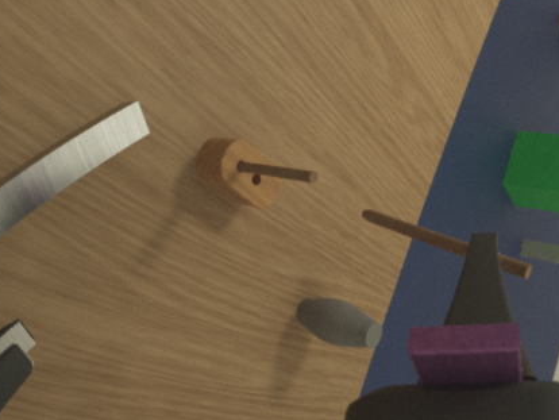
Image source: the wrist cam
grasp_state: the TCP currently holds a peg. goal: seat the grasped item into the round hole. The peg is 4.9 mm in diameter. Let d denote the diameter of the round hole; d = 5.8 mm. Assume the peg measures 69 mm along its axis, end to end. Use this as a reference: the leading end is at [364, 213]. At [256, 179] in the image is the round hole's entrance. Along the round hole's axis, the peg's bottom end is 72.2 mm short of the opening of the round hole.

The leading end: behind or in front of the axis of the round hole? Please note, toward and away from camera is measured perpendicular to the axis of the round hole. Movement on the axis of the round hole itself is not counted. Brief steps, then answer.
Leading end at [364, 213], round hole at [256, 179]
Gap along the axis ≈ 72.2 mm
Pushed straight in, it lands at [247, 190]
Its miss has a component of 6.5 px toward the viewer
Scale that way ≈ 1.55 px/mm
Offset = 6.5 / 1.55 = 4.2 mm
Answer: in front
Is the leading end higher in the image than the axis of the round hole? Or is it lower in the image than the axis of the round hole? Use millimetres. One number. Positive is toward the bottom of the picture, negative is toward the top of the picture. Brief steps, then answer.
Leading end at [364, 213], round hole at [256, 179]
Gap along the axis ≈ 72.2 mm
Pushed straight in, it lands at [247, 190]
Its miss has a component of 12.4 px toward the bottom of the picture
Scale that way ≈ 2.09 px/mm
Offset = 12.4 / 2.09 = 5.9 mm
Answer: 5.9
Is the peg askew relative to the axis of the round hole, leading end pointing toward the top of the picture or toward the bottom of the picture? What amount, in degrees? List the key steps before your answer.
Leading end at [364, 213]
50 mm back along its center line: [476, 253]
If it were straight, that would be at [482, 235]
The difference has a component of 18.9 px toward the bottom of the picture
At about 2.98 px/mm, that's 18.9 / 2.98 = 6.3 mm
Its rear end leans asin(6.3 / 50) = 7° that way, so its leading end points toward the top of the picture
Answer: 7° up
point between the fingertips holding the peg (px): [486, 247]
